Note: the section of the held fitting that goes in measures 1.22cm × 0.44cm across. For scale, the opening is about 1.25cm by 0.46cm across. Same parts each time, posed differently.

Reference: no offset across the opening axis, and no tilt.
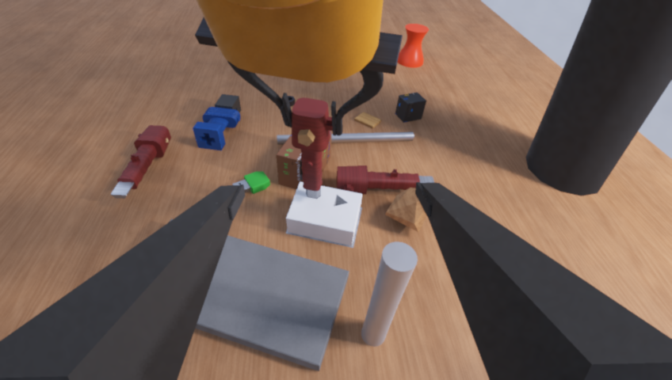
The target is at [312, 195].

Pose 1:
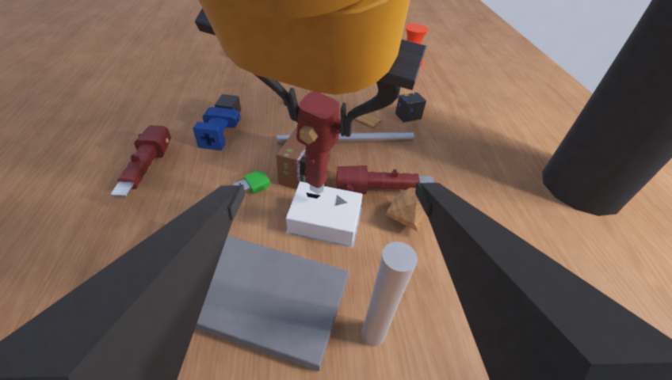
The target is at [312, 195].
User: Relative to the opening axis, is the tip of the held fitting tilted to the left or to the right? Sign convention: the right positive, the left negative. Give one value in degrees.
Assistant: -2.0
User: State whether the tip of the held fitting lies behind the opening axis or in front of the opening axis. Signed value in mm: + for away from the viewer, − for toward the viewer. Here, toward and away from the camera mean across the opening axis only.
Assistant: -3.6
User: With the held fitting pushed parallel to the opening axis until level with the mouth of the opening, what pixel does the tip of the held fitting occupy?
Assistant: [315, 199]
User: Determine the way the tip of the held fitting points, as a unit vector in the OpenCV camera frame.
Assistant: [-0.08, 0.55, 0.83]
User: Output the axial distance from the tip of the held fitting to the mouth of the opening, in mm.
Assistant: 11.5 mm

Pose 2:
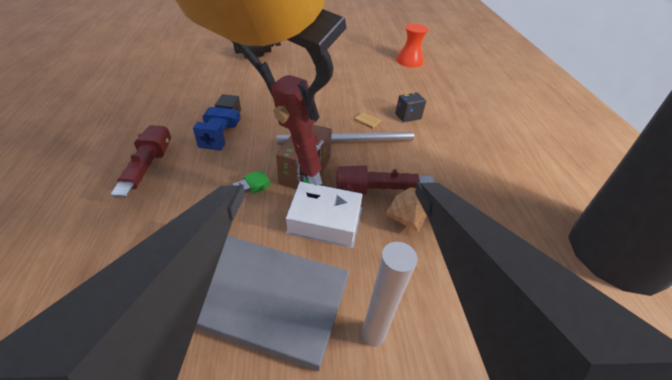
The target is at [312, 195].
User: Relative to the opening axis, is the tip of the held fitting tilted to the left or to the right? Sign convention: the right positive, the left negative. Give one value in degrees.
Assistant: 9.2
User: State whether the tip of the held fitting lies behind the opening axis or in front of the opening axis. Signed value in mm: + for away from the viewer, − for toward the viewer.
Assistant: 5.4
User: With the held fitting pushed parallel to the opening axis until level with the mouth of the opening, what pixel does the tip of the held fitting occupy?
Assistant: [314, 190]
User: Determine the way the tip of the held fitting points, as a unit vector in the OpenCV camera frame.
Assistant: [0.13, 0.66, 0.74]
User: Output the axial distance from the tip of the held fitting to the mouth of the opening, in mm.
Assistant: 10.2 mm

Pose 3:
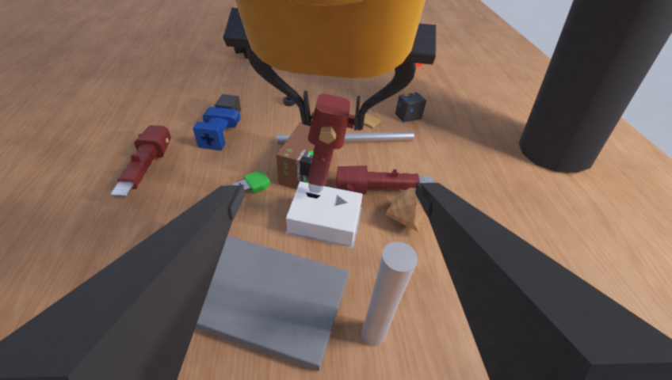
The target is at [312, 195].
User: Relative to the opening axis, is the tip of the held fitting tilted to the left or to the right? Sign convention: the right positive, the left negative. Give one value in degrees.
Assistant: -7.8
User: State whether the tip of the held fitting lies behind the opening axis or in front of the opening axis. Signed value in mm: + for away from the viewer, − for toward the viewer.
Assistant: 2.1
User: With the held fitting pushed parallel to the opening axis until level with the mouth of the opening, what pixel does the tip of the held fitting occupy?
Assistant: [315, 193]
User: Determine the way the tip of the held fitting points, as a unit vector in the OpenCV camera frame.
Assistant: [-0.17, 0.58, 0.79]
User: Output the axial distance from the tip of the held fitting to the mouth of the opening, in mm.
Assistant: 4.5 mm

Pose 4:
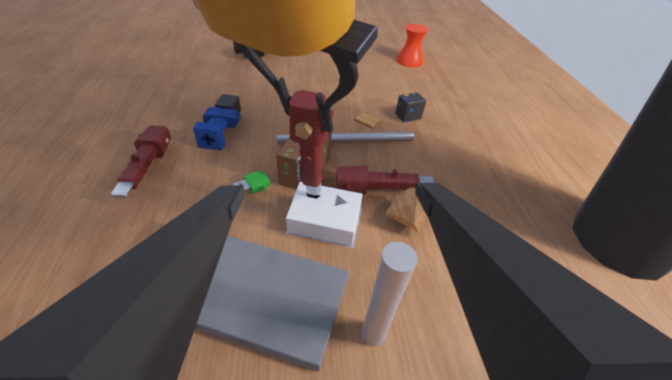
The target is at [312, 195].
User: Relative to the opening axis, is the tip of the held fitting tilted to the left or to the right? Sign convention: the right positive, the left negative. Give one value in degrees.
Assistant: 0.9
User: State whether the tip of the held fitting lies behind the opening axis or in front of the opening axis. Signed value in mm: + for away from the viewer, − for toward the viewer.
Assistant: 0.0
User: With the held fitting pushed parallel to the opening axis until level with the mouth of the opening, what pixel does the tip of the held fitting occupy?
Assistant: [312, 195]
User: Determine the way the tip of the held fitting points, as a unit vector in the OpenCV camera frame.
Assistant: [-0.02, 0.64, 0.77]
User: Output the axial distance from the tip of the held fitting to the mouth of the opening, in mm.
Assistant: 4.4 mm

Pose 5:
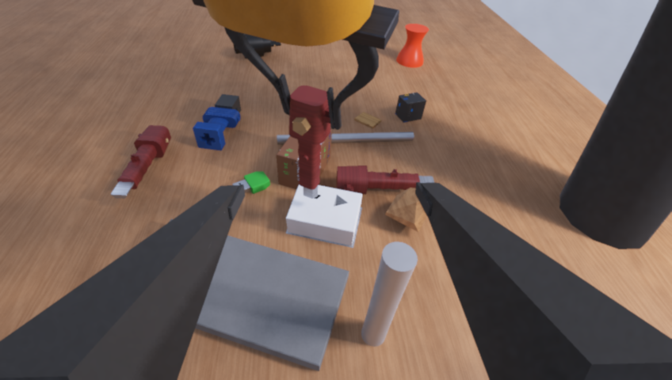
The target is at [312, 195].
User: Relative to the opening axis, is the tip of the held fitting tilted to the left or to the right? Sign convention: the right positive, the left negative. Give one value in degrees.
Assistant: -1.9
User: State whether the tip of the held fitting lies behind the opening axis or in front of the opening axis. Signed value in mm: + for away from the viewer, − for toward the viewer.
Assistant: -7.7
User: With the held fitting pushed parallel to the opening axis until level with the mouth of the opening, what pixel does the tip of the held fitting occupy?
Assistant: [309, 203]
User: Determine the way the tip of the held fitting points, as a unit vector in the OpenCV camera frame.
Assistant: [-0.06, 0.67, 0.74]
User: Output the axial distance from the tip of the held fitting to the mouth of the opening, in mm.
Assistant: 10.8 mm

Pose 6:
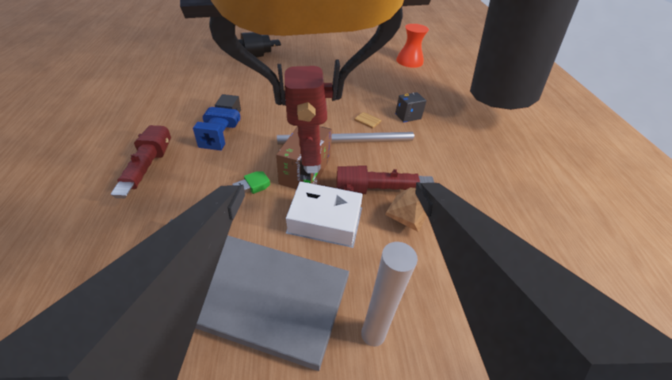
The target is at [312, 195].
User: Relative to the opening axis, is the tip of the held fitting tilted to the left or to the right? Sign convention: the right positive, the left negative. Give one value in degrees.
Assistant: 2.1
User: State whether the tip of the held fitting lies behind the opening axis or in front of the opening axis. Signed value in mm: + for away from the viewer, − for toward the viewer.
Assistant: 2.8
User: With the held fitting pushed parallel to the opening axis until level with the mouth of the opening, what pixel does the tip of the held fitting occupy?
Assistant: [313, 193]
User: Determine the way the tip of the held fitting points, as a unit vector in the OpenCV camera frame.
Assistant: [-0.01, 0.51, 0.86]
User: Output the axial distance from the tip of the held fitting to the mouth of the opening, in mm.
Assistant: 27.1 mm
